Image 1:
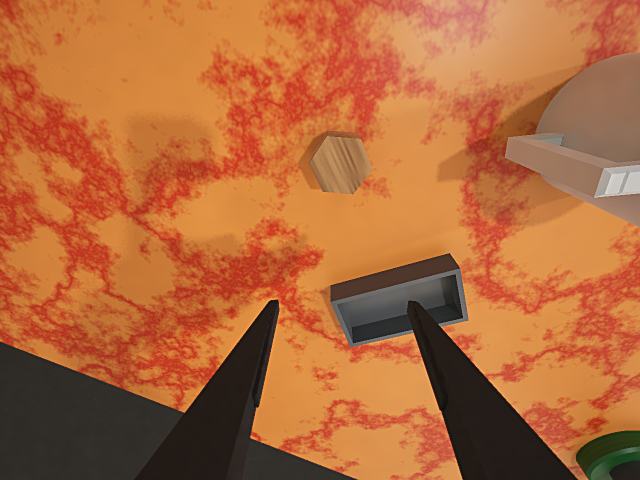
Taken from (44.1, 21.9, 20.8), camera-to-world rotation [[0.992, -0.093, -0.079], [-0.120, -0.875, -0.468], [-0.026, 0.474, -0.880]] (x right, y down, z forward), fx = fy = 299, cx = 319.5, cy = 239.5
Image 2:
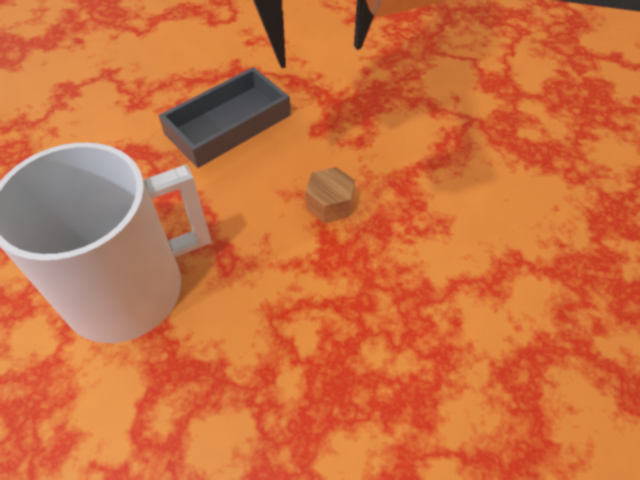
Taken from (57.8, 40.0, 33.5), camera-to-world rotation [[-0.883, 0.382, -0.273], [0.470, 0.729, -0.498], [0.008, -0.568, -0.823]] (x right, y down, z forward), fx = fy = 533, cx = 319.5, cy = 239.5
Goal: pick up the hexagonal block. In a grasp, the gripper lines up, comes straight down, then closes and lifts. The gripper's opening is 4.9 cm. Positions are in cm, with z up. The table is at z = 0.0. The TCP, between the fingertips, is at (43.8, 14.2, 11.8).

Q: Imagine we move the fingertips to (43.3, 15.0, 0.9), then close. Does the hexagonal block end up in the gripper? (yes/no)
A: no

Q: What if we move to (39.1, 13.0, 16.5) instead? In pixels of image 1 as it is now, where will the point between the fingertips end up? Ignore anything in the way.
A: (183, 462)

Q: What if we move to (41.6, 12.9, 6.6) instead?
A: (302, 263)
